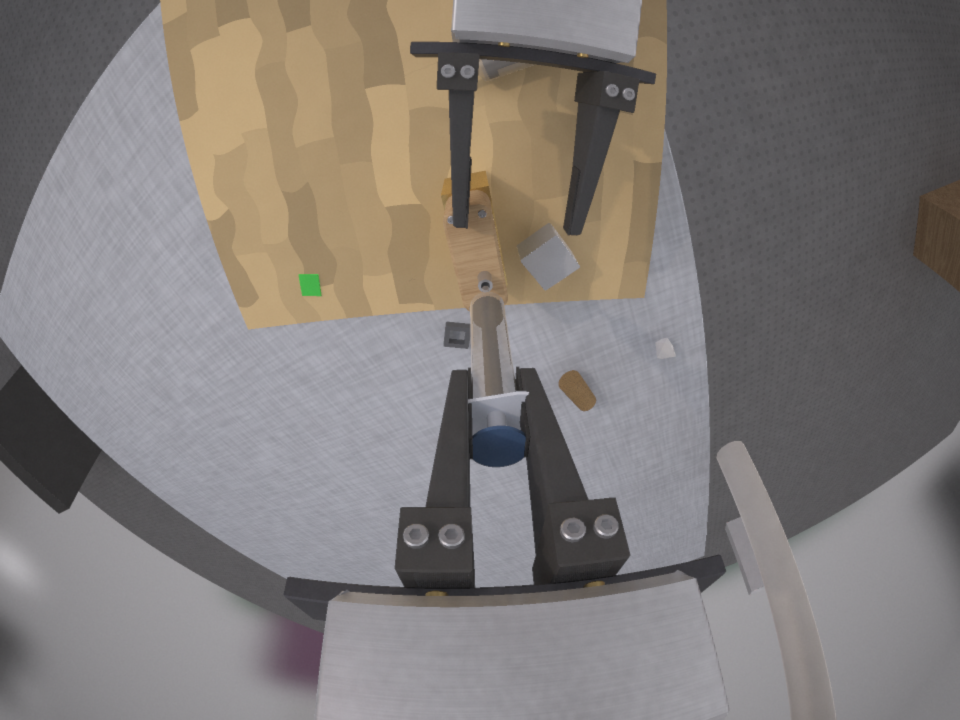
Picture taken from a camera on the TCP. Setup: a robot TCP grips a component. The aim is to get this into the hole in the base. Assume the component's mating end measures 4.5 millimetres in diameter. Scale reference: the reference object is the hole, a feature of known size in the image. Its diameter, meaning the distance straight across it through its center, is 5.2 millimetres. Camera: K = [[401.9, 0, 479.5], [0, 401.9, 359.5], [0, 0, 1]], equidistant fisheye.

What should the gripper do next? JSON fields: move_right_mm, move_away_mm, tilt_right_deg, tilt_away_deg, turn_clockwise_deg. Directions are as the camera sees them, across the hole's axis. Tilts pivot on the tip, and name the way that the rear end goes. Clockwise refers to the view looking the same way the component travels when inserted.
{"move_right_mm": 0.0, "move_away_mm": 0.0, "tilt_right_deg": 0, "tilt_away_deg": 0, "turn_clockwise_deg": 0}

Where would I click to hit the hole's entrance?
(485, 286)

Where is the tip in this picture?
(485, 288)

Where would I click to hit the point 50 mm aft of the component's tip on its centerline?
(490, 341)

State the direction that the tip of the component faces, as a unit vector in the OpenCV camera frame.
[-0.03, -0.63, 0.78]

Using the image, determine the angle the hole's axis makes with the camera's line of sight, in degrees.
28°

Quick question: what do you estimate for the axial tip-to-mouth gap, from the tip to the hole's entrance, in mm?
3 mm

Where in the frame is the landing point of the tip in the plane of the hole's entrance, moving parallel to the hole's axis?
(485, 286)

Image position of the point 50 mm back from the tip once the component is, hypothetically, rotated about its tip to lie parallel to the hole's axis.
(490, 341)
